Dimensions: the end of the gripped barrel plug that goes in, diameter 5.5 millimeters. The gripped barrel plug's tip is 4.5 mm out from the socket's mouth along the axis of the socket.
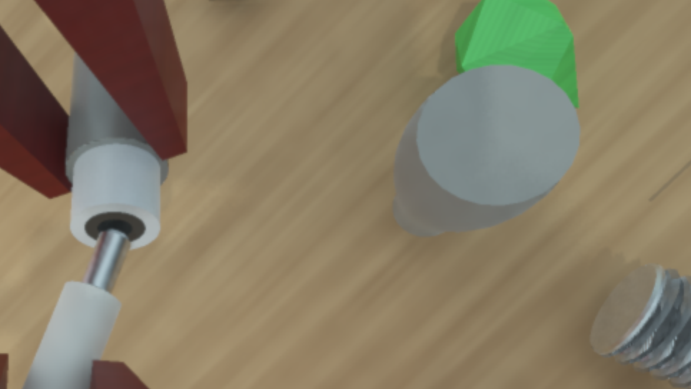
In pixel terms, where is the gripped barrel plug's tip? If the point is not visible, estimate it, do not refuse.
(117, 235)
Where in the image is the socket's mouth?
(114, 228)
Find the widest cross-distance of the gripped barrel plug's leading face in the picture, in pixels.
23 px
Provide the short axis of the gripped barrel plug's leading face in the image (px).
8 px
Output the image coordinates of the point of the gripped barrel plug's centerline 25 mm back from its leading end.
(60, 375)
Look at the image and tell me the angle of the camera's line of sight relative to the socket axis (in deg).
58°
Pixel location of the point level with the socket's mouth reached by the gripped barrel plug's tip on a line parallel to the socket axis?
(117, 212)
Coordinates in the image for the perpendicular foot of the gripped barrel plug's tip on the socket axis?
(114, 251)
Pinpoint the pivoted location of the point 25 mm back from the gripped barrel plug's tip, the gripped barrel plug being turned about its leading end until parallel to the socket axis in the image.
(112, 379)
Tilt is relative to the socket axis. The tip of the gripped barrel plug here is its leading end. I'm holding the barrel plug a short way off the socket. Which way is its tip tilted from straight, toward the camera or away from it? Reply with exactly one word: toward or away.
toward
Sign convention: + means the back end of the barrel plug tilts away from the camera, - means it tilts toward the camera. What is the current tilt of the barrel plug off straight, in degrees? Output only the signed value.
+9
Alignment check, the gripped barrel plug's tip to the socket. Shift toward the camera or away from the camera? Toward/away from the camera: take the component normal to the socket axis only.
Away
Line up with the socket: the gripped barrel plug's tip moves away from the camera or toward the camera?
Away
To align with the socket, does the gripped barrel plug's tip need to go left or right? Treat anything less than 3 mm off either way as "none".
none
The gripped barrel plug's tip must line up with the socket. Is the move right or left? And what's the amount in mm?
Left, 0.4 mm
